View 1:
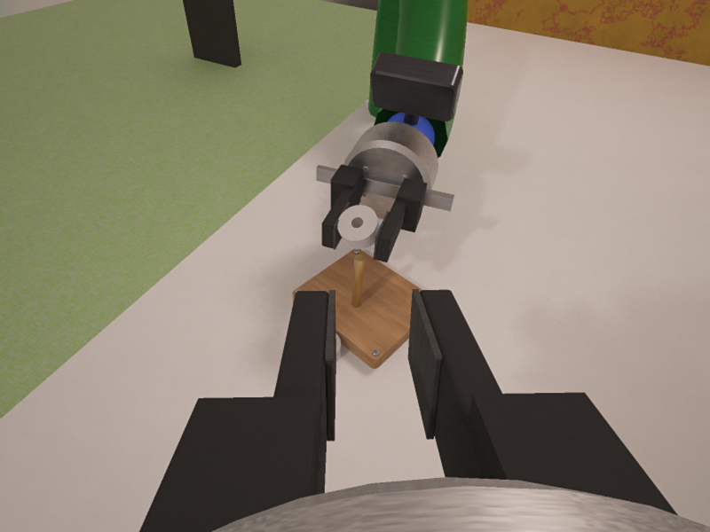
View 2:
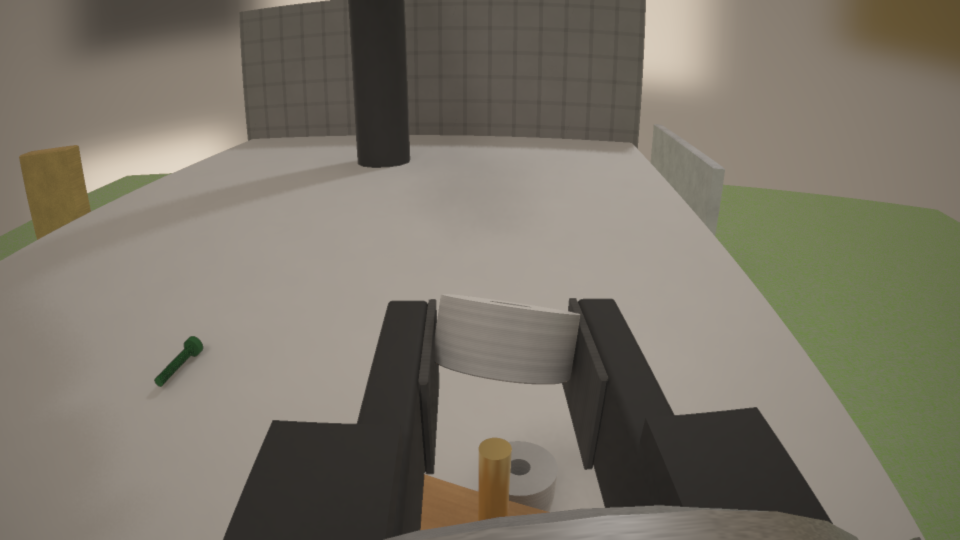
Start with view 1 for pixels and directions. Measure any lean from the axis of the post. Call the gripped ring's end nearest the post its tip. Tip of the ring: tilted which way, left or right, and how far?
15° to the right
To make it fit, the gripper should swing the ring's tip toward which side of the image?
Left
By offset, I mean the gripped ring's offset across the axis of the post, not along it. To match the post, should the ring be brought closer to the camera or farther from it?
Closer
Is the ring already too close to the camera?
No
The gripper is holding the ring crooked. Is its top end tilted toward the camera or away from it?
toward
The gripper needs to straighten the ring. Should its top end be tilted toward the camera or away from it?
away
